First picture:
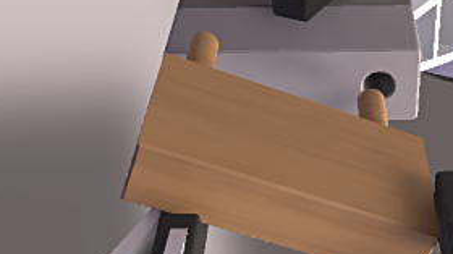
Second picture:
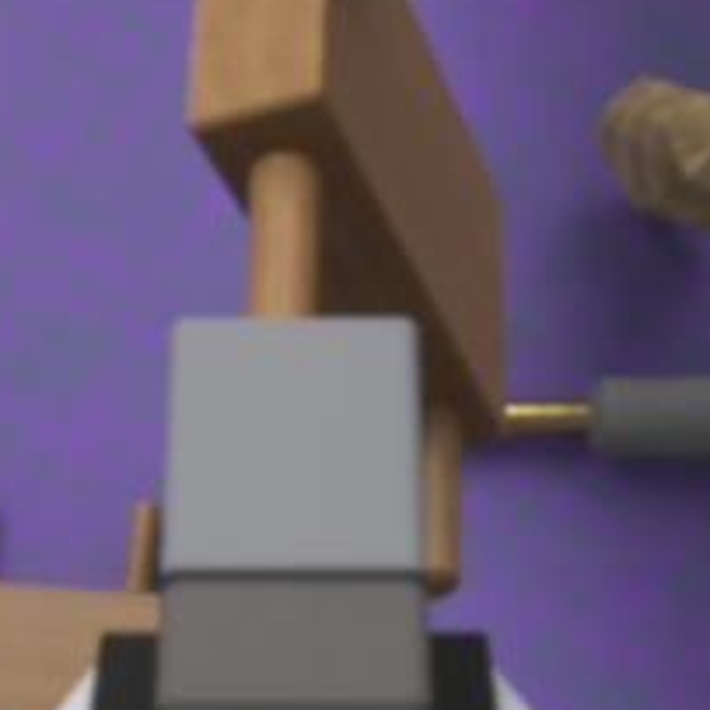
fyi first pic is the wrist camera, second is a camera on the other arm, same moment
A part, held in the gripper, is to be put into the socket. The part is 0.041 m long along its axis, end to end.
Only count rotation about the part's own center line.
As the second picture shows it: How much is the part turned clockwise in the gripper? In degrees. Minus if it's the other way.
-22.0
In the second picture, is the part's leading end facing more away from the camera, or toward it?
toward
